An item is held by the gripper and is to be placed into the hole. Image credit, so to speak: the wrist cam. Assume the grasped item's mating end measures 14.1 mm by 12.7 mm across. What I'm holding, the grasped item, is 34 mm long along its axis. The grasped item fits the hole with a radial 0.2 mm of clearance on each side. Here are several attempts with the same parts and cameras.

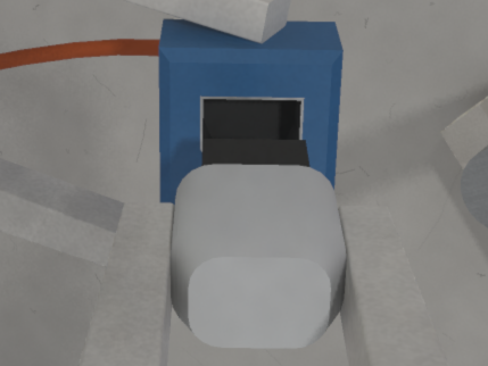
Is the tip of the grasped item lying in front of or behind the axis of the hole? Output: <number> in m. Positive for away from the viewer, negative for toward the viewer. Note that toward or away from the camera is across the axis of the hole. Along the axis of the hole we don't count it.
0.000
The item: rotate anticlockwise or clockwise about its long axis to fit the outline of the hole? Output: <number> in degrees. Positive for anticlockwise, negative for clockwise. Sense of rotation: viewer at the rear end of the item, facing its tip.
0
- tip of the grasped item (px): [253, 180]
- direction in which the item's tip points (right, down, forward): [0.00, -0.45, 0.89]

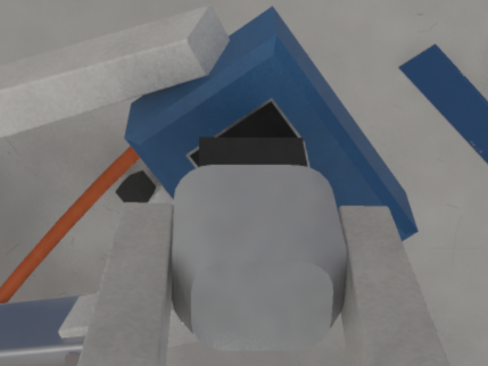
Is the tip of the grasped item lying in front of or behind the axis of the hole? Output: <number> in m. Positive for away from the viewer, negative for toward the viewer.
-0.002
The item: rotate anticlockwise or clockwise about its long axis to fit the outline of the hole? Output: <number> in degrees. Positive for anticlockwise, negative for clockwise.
37
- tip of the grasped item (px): [249, 178]
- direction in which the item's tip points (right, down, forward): [-0.03, -0.47, 0.88]

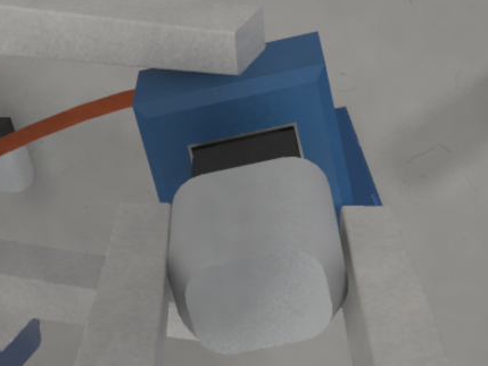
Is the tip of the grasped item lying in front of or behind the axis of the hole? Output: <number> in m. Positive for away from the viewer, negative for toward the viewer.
0.000
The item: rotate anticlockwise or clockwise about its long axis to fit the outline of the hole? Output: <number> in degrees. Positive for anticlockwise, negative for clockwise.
0
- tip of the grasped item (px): [252, 180]
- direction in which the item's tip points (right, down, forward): [0.00, -0.45, 0.89]

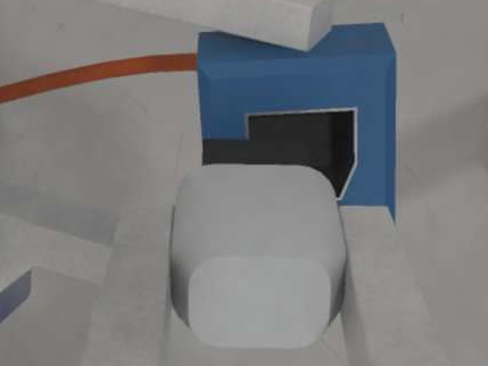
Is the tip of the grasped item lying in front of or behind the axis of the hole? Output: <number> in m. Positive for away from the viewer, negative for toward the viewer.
0.002
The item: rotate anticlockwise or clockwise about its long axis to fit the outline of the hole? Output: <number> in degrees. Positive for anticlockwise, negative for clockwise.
4
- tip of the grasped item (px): [253, 180]
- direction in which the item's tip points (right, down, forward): [0.00, -0.44, 0.90]

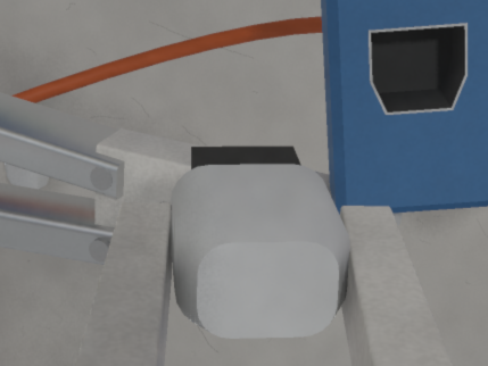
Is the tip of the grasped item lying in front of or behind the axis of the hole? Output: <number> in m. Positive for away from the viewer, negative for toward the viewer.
0.002
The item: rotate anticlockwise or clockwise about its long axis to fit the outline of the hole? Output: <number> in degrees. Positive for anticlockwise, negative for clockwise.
5
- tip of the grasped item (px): [241, 188]
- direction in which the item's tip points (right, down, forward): [-0.08, -0.37, 0.93]

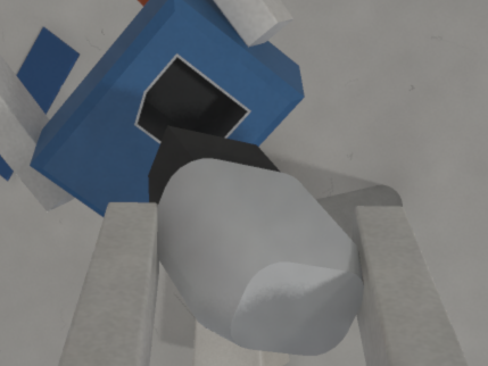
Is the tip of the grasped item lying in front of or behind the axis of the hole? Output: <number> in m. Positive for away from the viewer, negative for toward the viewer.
-0.003
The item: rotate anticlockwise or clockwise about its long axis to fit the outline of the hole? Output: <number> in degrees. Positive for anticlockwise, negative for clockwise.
-18
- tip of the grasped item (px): [196, 175]
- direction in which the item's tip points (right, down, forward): [-0.37, -0.49, 0.78]

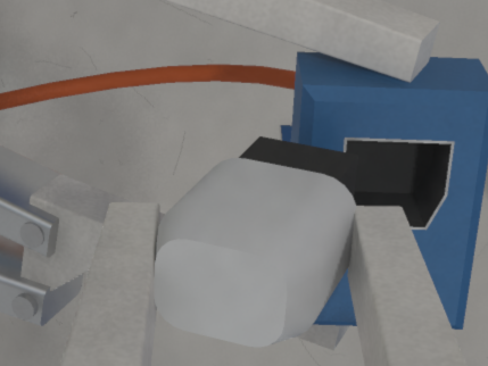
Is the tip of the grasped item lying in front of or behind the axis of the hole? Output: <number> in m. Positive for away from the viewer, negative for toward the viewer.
-0.004
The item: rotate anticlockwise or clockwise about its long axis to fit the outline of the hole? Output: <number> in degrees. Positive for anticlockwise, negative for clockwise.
1
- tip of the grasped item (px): [305, 186]
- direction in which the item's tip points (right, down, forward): [0.35, -0.39, 0.85]

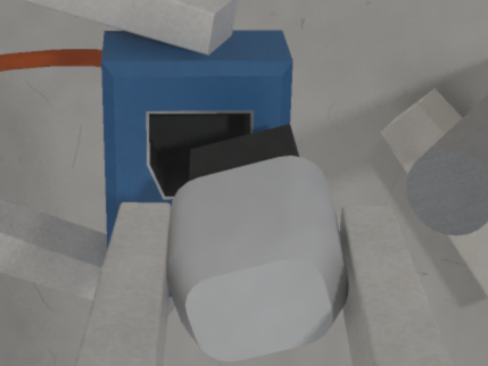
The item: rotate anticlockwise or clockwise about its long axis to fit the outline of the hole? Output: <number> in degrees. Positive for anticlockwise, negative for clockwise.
-17
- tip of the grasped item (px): [252, 175]
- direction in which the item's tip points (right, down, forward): [-0.01, -0.50, 0.87]
